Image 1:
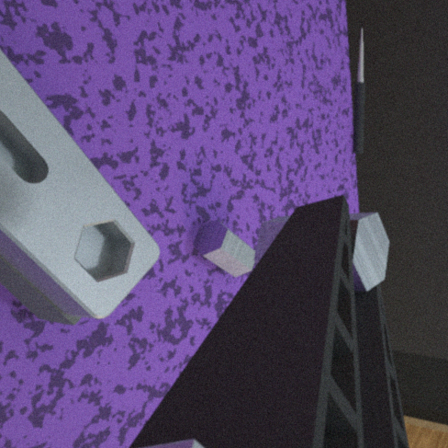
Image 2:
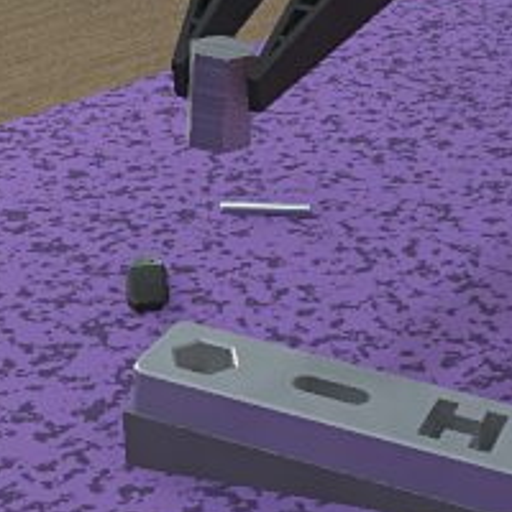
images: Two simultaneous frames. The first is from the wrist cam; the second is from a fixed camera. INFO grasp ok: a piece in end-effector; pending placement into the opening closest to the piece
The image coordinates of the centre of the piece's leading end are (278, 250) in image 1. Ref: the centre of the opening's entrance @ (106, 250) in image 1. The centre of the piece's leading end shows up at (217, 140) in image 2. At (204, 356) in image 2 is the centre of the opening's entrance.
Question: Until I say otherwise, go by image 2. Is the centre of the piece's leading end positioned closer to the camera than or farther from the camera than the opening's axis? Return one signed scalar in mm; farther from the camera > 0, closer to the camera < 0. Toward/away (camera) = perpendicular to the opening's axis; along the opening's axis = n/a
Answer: 0.1
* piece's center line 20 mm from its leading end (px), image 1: (330, 250)
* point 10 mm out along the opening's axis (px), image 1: (123, 250)
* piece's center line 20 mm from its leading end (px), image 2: (221, 86)
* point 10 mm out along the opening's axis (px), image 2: (206, 331)
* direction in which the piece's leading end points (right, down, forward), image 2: [-0.07, 0.93, 0.36]
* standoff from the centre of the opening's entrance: 84.8 mm
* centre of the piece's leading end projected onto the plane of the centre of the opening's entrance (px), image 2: (204, 356)
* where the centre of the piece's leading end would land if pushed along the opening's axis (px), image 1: (106, 250)
